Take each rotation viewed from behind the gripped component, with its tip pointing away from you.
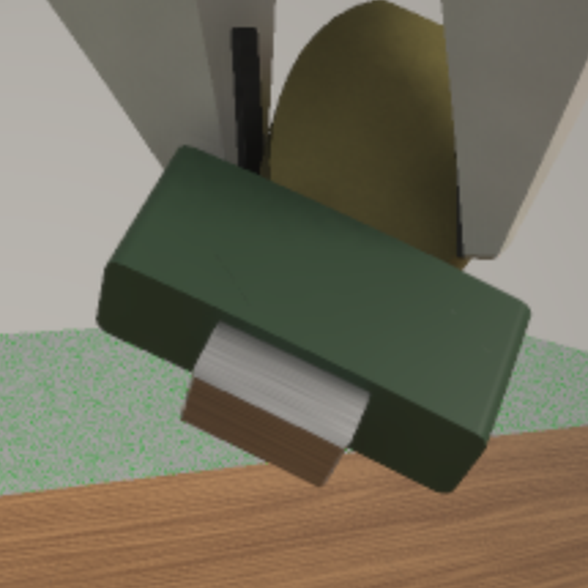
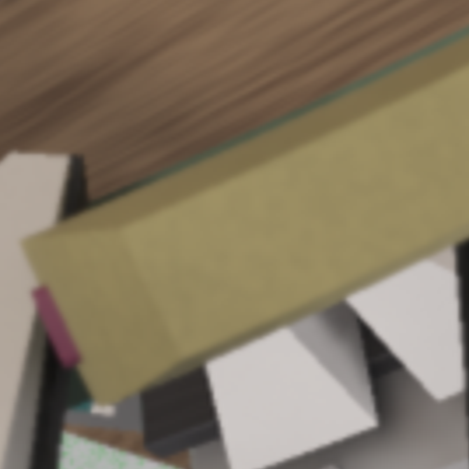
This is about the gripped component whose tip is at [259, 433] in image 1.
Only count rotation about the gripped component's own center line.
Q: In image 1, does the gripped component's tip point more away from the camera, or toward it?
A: toward

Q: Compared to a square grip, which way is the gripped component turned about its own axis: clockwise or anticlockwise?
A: anticlockwise
